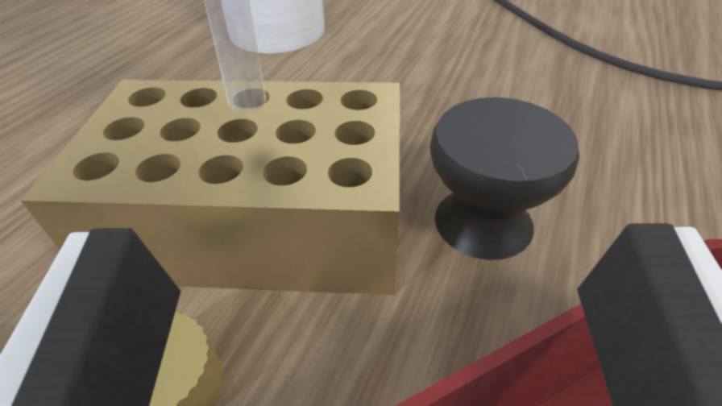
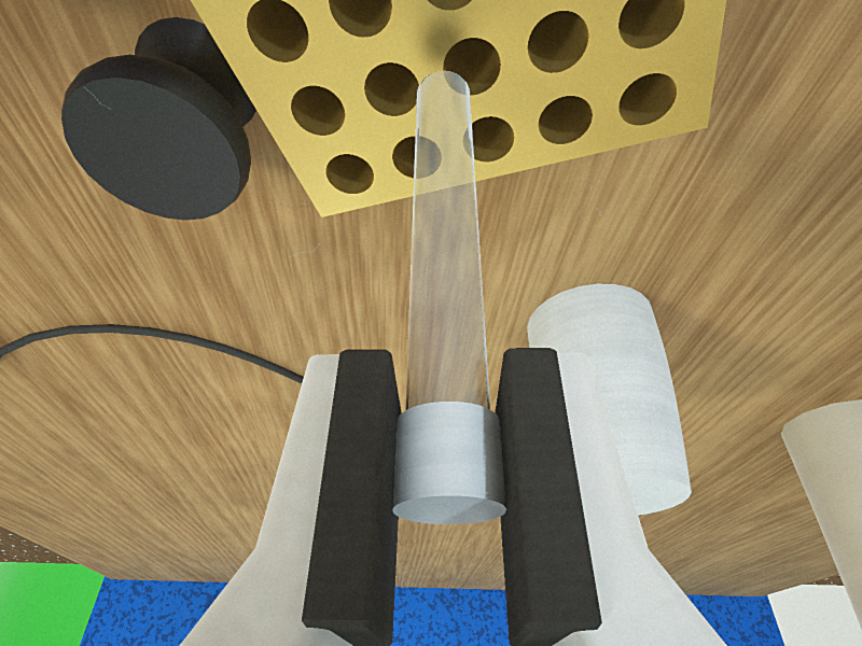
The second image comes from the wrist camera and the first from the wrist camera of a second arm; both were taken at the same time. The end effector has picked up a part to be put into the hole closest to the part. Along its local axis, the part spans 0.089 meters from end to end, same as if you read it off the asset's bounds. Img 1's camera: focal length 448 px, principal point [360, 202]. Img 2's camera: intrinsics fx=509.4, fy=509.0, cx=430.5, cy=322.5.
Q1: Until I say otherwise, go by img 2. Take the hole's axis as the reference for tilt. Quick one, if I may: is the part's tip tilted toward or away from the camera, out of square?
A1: Toward
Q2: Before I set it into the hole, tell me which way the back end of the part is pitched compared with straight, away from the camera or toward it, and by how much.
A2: Away from the camera by 3°
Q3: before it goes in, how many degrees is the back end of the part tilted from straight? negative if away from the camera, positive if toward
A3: -3°
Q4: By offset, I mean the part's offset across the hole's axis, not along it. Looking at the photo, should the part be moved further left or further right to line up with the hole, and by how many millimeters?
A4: Further right, 6.7 mm
